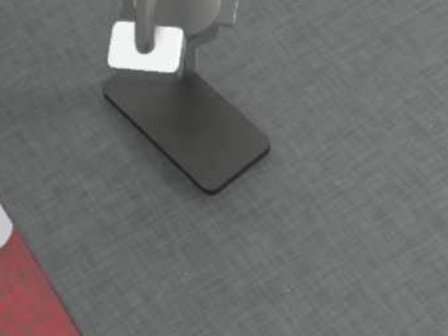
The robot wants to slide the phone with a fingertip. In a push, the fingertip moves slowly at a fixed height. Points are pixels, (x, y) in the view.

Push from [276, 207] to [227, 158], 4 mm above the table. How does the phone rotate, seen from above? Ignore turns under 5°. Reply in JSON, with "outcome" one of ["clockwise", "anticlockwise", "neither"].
{"outcome": "neither"}
